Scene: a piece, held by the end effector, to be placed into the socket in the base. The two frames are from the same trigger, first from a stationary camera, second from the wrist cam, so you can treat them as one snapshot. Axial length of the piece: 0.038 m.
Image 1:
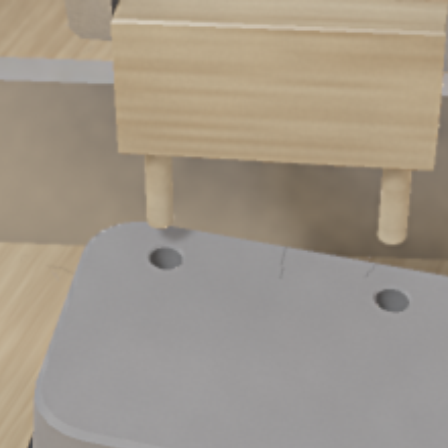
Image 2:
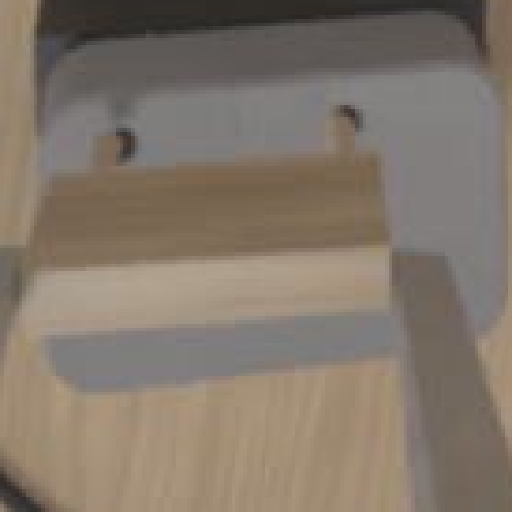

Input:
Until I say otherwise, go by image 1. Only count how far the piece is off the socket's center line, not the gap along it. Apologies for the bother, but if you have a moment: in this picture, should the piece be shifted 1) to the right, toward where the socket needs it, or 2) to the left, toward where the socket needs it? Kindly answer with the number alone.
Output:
1

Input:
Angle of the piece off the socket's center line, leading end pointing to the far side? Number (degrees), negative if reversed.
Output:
-3.0

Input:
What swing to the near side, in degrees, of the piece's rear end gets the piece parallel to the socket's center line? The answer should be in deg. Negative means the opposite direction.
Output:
3.0

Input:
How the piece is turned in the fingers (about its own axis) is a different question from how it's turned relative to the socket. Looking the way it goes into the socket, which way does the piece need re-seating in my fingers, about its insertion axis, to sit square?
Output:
Clockwise

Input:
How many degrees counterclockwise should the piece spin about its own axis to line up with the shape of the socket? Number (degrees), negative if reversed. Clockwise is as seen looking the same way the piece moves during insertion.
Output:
-2.0

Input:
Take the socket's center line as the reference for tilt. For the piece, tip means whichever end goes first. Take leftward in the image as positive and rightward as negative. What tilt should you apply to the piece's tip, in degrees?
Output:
6.6°

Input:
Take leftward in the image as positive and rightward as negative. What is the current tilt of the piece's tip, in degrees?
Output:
-6.6°

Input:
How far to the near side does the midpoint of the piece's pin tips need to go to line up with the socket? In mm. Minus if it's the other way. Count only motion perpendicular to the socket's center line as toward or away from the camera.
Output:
3.8

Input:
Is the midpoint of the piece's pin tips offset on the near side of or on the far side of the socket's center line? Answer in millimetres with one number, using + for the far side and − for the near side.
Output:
3.8
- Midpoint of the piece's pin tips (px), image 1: (274, 231)
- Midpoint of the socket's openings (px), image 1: (278, 277)
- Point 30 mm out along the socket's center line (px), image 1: (305, 121)
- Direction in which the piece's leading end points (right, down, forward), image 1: [0.10, 0.70, 0.71]
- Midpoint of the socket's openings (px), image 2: (234, 134)
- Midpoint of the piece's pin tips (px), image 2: (224, 133)
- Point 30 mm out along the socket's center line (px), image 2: (250, 256)
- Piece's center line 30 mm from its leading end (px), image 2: (210, 252)
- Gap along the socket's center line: 5.9 mm
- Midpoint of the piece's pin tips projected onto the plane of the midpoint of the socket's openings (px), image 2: (221, 113)
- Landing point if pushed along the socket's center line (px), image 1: (269, 259)

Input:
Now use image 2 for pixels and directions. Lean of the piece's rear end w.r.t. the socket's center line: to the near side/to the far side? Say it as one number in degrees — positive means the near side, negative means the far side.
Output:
3.3

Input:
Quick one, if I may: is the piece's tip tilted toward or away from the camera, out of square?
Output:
Away

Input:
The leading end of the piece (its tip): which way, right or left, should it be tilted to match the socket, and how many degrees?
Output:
Left, 6.5°

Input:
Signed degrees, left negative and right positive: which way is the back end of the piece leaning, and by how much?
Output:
-6.5°
